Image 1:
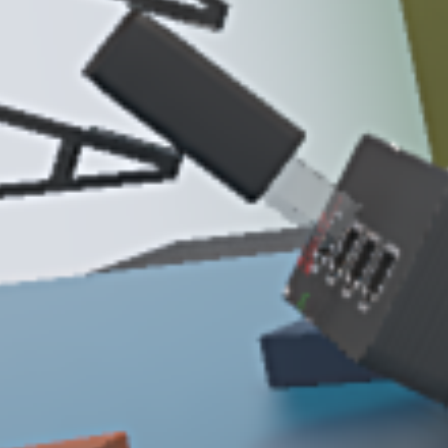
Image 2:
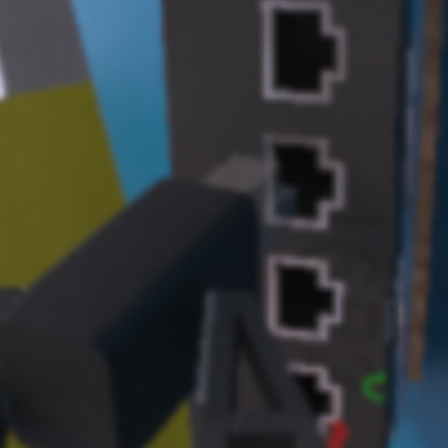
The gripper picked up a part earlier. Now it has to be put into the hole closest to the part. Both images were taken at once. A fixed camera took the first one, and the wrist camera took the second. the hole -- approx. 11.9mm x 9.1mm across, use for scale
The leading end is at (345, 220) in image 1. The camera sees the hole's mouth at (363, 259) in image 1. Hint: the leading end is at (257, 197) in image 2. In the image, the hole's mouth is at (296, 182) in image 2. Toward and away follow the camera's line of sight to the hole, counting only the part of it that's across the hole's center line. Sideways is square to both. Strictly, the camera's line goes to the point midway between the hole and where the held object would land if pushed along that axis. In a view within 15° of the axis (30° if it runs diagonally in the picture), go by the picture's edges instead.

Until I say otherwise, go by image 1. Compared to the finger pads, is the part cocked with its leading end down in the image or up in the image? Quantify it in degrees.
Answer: down, 21.3°
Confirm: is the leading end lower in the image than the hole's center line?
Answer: no
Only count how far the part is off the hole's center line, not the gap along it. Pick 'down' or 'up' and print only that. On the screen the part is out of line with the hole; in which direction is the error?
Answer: up
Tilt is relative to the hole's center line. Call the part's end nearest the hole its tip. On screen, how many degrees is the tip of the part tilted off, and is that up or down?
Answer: 10.7°, down
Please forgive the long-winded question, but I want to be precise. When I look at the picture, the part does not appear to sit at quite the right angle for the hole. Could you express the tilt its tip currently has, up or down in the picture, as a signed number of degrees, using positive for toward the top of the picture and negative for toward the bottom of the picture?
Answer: -10.7°
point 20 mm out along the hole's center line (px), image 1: (255, 206)
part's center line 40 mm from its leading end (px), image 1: (154, 75)
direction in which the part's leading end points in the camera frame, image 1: [0.76, 0.63, 0.17]
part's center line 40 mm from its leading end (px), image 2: (103, 352)
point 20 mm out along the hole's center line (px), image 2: (264, 253)
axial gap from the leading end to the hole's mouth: 5.5 mm
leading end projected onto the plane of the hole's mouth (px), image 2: (266, 179)
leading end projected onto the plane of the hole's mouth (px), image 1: (375, 235)
